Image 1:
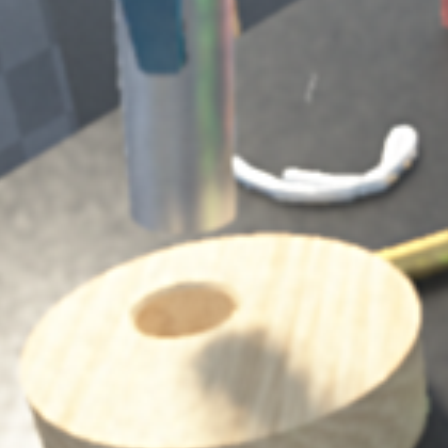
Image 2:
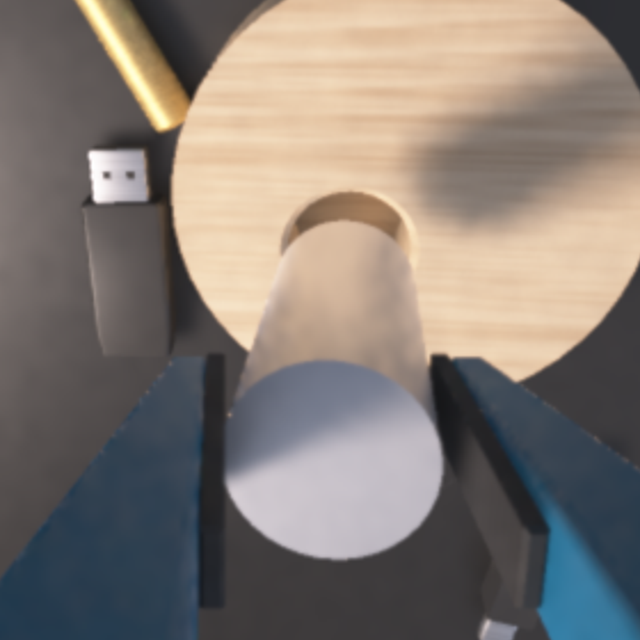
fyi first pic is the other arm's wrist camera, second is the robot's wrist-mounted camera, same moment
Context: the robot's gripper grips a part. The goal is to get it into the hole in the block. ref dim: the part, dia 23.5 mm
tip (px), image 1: (183, 211)
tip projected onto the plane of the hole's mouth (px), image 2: (343, 232)
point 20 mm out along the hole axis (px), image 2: (351, 299)
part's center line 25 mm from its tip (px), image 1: (178, 99)
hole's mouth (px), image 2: (349, 251)
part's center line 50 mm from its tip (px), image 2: (331, 431)
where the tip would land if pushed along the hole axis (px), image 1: (201, 304)
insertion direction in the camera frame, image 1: [0.15, 0.79, 0.60]
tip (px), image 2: (344, 288)
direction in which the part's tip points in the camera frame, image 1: [0.01, 0.81, 0.58]
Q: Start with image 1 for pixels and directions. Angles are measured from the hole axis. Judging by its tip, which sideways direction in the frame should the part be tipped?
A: Right
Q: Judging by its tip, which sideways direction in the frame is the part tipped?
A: Left
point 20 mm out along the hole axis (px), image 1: (167, 230)
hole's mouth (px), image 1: (184, 308)
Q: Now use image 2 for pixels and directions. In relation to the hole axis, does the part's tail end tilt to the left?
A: yes
